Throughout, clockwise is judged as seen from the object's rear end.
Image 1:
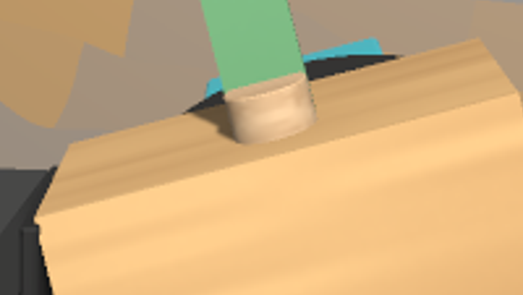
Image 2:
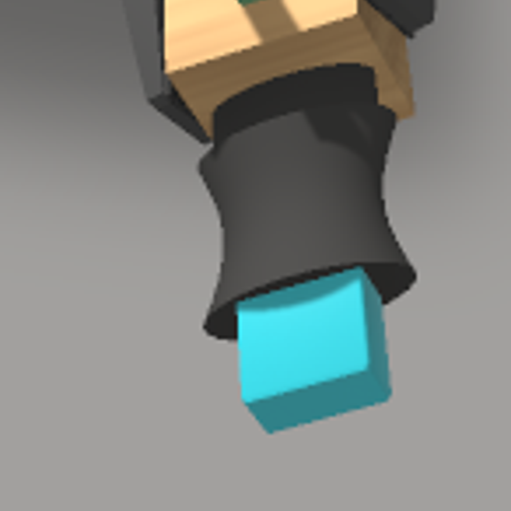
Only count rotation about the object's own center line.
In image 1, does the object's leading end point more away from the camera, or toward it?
Away
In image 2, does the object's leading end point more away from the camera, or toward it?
Toward
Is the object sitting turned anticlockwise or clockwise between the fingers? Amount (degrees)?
Anticlockwise, 16°
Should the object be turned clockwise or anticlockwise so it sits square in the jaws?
Clockwise
